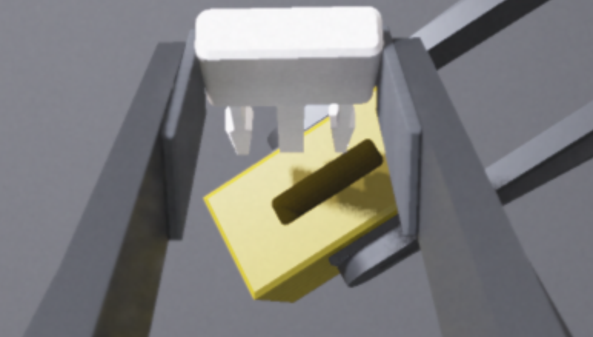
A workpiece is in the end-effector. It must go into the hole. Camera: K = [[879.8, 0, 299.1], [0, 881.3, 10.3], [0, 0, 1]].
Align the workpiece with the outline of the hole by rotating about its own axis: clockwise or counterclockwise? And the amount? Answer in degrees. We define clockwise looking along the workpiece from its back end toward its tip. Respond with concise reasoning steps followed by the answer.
Across its tip, its midline runs from [237, 142] to [345, 140]
Matched to the hole, that would run from [243, 166] to [338, 116]
So it's rolled about 27° clockwise
Answer: Counterclockwise, 27°
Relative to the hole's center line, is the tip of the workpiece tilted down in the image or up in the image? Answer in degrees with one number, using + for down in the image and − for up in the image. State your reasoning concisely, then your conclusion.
Tip at [291, 141]
50 mm back along its center line: [289, 34]
If it were straight, that would be at [199, 80]
The difference has a component of 43.6 px up in the image
At about 6.17 px/mm, that's 43.6 / 6.17 = 7.1 mm
Its back end leans asin(7.1 / 50) = 8° that way, so its tip points down in the image
Answer: 8
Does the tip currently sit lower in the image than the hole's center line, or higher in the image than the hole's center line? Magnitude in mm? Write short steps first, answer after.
Tip at [291, 141], hole at [326, 181]
Gap along the axis ≈ 12.4 mm
Pushed straight in, it lands at [307, 151]
Its miss has a component of 31.0 px up in the image
Scale that way ≈ 4.61 px/mm
Offset = 31.0 / 4.61 = 6.7 mm
Answer: Higher, 6.7 mm
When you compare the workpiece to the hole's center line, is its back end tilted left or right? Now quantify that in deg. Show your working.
Tip at [291, 141]
50 mm back along its center line: [289, 34]
If it were straight, that would be at [199, 80]
The difference has a component of 84.1 px right
At about 6.08 px/mm, that's 84.1 / 6.08 = 13.8 mm
Its back end leans asin(13.8 / 50) = 16° that way, so its tip points left
Answer: Right, 16°
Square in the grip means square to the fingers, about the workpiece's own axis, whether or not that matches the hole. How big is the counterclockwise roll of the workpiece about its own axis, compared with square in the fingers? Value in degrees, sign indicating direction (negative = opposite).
0
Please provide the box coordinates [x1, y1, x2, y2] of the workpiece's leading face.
[236, 127, 346, 155]
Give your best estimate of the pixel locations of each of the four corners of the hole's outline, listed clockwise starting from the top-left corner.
[268, 201], [369, 135], [386, 162], [283, 228]
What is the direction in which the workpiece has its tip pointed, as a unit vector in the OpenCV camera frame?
[0.00, 0.47, 0.89]
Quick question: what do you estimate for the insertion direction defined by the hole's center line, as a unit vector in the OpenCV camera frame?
[0.28, 0.32, 0.91]
